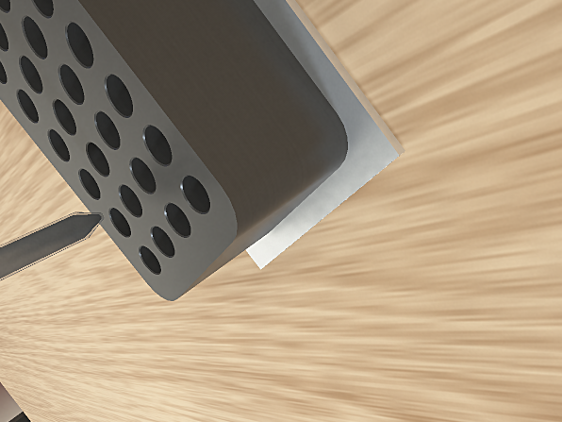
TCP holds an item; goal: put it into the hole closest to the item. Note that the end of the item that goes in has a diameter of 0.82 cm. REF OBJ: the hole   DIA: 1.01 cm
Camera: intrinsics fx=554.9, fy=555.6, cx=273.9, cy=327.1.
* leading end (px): x=101, y=215
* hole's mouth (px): x=130, y=201
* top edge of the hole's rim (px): x=120, y=185
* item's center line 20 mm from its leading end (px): x=42, y=243
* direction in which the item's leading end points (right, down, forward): [0.63, -0.50, 0.60]
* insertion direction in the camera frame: [0.65, -0.56, 0.51]
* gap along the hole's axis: 8.5 mm
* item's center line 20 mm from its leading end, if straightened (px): x=43, y=248
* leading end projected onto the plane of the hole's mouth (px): x=124, y=202
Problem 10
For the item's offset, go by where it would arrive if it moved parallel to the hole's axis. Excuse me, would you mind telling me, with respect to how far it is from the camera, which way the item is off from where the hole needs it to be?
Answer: Too far from the camera
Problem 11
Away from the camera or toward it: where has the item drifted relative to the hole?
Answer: Away from it
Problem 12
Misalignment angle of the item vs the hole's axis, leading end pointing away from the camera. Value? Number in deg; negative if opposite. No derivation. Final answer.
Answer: 5.3
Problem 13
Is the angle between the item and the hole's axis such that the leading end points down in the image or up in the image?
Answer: down
